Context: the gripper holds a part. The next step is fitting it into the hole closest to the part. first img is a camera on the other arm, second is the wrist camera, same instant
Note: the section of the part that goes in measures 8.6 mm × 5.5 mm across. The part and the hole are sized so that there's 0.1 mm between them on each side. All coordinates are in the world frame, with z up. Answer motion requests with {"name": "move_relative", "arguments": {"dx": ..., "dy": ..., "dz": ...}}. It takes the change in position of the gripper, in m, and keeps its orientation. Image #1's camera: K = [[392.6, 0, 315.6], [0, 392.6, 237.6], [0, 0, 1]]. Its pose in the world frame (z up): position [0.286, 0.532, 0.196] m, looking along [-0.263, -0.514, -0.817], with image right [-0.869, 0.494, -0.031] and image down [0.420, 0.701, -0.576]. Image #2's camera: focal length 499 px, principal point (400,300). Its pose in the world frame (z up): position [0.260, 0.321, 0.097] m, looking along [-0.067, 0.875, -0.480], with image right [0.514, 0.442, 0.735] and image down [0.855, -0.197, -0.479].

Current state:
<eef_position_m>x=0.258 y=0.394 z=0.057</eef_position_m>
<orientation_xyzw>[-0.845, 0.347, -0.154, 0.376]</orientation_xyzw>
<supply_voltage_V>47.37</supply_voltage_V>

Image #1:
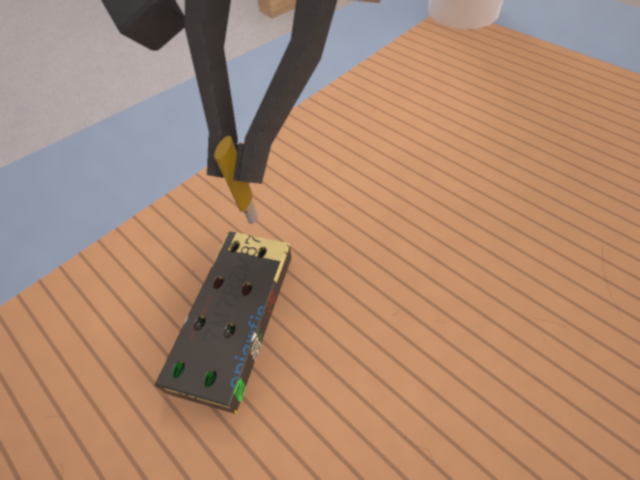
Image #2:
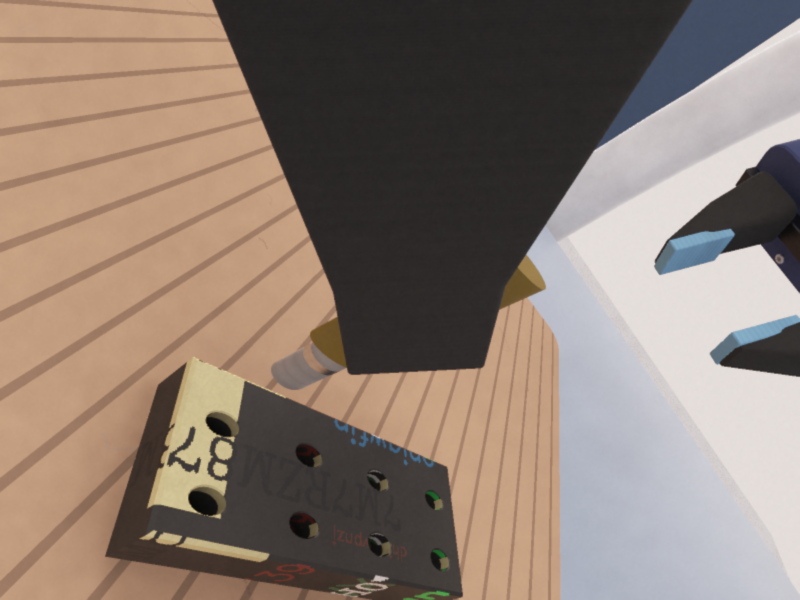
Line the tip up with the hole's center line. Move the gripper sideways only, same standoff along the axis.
{"name": "move_relative", "arguments": {"dx": 0.001, "dy": 0.004, "dz": 0.000}}
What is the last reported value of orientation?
[-0.845, 0.347, -0.154, 0.376]
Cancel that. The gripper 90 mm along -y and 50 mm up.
{"name": "move_relative", "arguments": {"dx": 0.000, "dy": -0.090, "dz": 0.050}}
